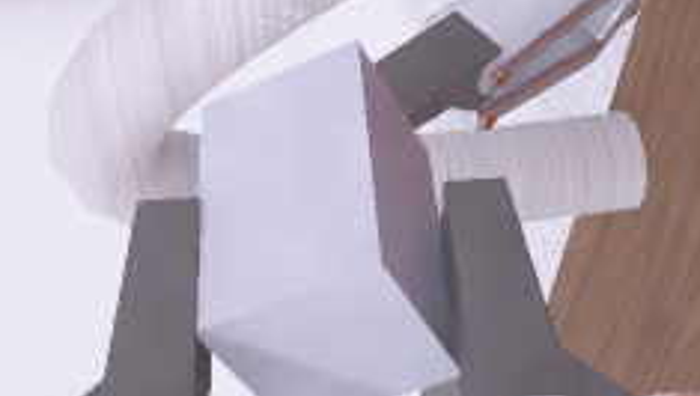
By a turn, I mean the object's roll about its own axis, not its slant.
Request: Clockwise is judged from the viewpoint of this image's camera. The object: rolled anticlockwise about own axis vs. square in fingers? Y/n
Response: Yes
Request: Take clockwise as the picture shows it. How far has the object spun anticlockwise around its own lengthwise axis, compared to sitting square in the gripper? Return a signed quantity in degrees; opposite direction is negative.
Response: 24.4
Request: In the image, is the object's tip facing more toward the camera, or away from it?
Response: Away
